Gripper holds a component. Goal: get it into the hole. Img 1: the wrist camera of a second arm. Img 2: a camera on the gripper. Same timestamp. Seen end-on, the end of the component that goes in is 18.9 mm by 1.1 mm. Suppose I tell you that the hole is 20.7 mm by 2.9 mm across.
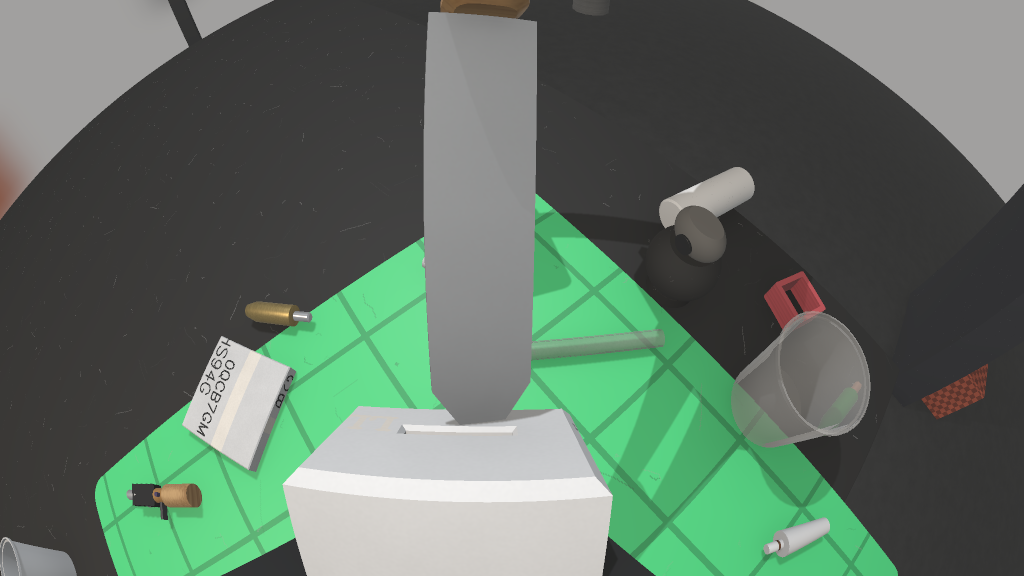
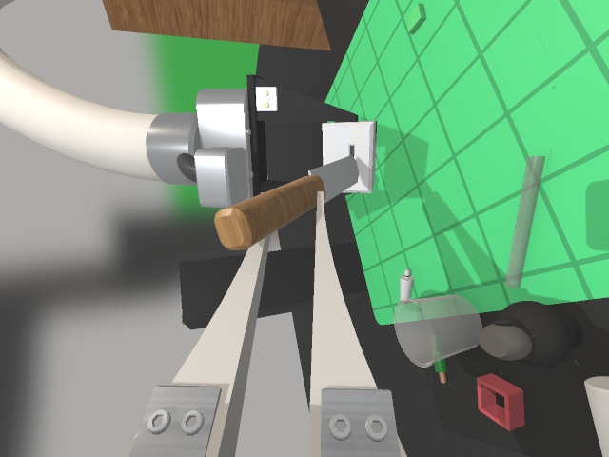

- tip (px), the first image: [482, 421]
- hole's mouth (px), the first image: [457, 430]
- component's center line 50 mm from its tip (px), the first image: [480, 153]
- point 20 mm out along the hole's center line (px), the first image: [454, 326]
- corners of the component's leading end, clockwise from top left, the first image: [459, 423], [504, 417], [505, 419], [459, 425]
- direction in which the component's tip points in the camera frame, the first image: [-0.01, 0.97, 0.24]
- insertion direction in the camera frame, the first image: [0.00, 1.00, 0.04]
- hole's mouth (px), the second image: [352, 160]
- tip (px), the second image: [357, 167]
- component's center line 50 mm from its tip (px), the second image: [331, 180]
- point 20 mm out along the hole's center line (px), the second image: [348, 164]
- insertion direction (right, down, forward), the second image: [0.24, -0.34, 0.91]
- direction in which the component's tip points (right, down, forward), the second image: [0.43, -0.32, 0.84]
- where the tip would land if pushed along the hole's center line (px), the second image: [357, 167]
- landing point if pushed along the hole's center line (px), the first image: [482, 423]
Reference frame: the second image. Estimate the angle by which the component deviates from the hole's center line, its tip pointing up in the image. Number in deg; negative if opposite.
+1
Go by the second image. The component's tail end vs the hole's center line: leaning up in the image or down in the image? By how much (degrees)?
down, 1 degree
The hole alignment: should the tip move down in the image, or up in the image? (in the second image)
up
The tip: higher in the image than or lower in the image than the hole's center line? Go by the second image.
lower
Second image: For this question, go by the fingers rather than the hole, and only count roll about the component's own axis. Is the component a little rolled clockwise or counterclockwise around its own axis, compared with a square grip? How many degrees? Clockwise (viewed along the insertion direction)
counterclockwise, 14 degrees
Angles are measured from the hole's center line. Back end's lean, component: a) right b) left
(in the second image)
b
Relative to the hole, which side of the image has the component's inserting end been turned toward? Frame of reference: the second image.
Right
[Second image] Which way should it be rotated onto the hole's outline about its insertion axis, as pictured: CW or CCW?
CW
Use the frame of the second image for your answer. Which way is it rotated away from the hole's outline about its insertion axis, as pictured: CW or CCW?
CCW
